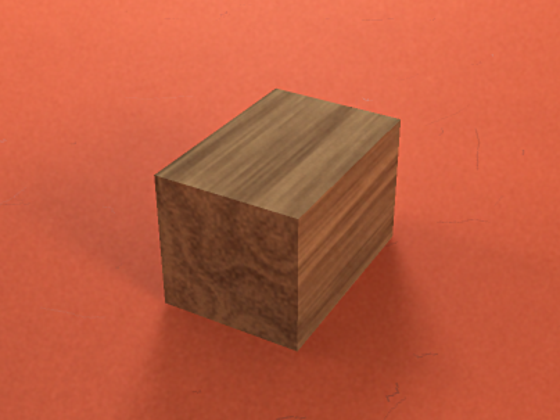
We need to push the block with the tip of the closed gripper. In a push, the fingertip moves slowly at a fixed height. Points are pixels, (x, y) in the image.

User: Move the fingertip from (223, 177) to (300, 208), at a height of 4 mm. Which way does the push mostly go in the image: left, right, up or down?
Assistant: right

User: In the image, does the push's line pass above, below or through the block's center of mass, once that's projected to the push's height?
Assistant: Above it

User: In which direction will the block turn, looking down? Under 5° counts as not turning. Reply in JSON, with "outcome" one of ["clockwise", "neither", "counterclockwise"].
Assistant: {"outcome": "clockwise"}
